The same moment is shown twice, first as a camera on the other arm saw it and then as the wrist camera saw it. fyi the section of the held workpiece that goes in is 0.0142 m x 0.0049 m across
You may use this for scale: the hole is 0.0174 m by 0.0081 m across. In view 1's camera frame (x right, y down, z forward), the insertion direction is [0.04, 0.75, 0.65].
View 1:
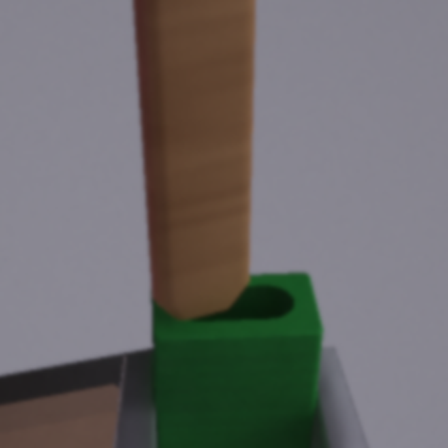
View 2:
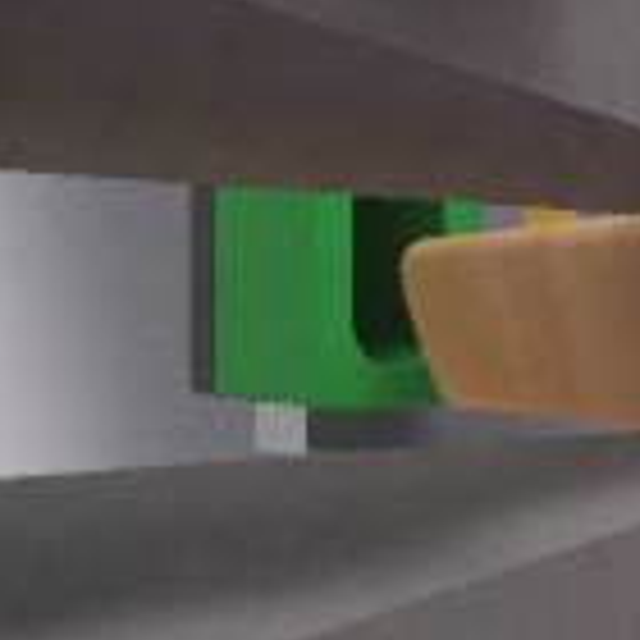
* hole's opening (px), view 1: (233, 303)
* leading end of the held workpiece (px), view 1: (201, 308)
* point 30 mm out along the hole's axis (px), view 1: (239, 108)
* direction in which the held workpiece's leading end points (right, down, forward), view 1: [0.06, 0.75, 0.65]
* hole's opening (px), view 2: (399, 266)
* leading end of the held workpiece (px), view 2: (431, 322)
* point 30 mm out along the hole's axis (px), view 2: (535, 248)
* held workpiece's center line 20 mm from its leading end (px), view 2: (519, 323)
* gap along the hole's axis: 1 mm
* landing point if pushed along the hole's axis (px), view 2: (427, 323)
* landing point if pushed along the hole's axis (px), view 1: (201, 314)
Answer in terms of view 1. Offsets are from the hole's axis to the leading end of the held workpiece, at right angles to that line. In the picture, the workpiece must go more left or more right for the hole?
More right
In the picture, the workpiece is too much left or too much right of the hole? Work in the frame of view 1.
Too much left
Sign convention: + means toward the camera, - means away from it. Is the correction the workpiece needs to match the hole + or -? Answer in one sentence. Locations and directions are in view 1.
The correction is -.
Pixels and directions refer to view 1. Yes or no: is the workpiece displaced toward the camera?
Yes
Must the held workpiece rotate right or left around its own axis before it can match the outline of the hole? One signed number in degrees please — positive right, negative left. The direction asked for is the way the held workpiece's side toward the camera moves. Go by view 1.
-18
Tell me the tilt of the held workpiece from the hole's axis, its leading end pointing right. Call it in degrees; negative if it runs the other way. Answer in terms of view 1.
1
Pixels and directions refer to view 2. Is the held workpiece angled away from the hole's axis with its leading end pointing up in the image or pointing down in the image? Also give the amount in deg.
1° up
